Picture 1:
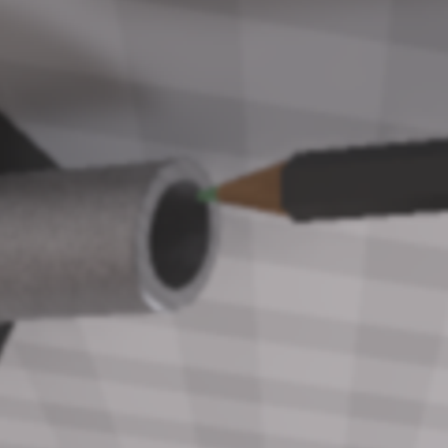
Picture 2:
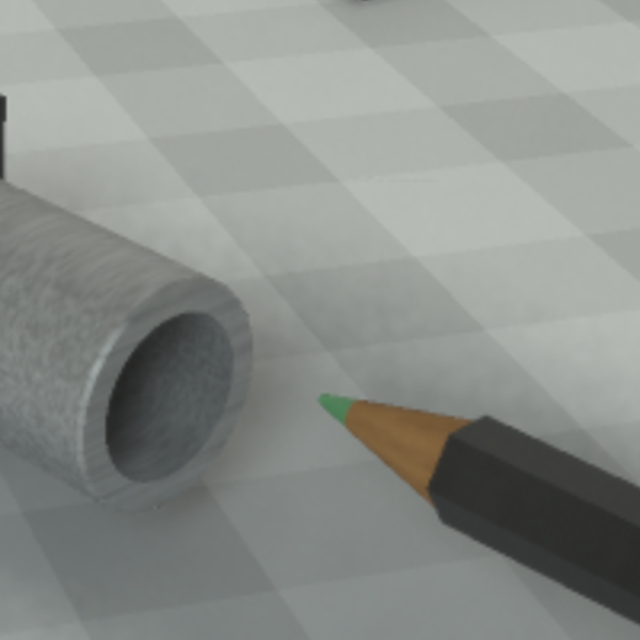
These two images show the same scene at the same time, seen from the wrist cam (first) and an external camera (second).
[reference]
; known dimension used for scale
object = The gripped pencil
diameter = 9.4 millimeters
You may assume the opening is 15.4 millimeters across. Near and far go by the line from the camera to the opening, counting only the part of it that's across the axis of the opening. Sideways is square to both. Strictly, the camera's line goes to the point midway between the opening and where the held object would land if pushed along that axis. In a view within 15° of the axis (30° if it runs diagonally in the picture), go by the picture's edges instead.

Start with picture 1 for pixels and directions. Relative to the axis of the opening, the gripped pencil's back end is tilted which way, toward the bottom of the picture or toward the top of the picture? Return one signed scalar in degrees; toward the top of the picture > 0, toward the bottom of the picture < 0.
0
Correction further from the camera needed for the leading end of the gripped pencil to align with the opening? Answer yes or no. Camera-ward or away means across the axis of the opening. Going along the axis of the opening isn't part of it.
yes
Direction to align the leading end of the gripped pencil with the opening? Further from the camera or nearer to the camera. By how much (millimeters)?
further, 8 mm
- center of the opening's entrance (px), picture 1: (181, 233)
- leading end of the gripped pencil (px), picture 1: (198, 195)
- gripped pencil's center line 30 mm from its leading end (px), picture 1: (395, 179)
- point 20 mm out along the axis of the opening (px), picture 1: (302, 224)
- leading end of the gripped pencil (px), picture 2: (321, 398)
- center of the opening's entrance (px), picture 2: (170, 397)
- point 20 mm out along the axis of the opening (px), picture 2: (351, 492)
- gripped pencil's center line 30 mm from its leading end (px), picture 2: (619, 545)
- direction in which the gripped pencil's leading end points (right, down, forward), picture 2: [-0.67, -0.27, 0.69]
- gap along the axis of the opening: 8 mm
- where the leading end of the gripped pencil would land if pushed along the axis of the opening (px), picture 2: (248, 362)
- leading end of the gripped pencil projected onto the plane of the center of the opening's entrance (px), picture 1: (147, 199)
